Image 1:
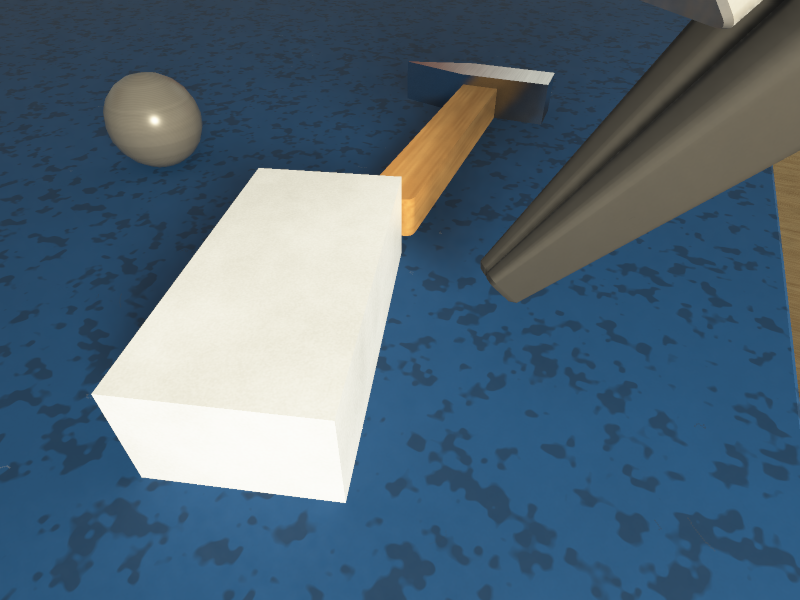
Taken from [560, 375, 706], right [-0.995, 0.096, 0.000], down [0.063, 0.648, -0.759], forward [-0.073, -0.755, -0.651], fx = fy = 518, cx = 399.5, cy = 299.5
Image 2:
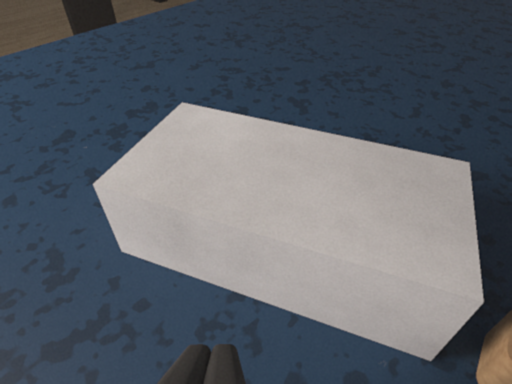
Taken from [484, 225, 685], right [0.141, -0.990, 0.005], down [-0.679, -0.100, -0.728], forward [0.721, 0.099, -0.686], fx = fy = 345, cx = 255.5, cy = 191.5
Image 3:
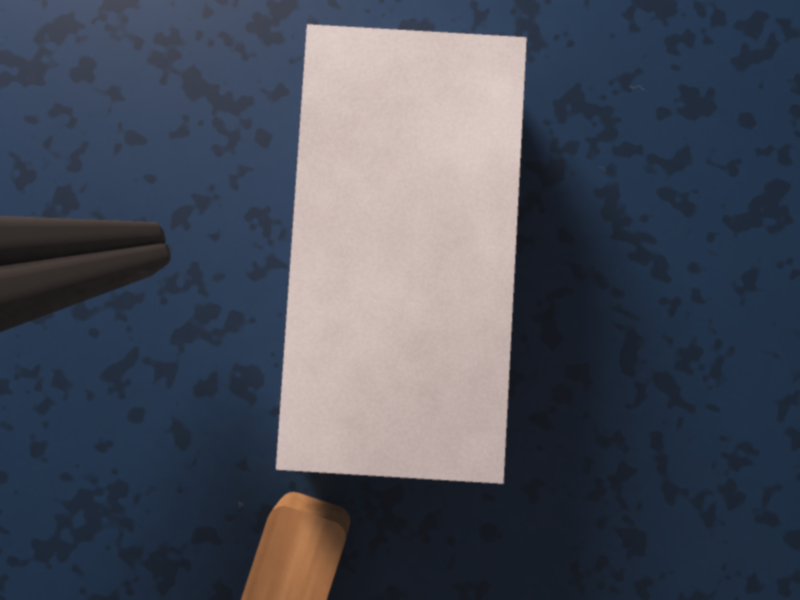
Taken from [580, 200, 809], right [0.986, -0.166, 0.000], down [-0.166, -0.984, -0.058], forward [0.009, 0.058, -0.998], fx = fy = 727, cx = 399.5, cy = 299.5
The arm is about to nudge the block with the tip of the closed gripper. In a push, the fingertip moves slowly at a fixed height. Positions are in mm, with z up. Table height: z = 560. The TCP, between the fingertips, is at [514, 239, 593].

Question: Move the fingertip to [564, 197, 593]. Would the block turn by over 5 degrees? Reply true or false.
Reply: true
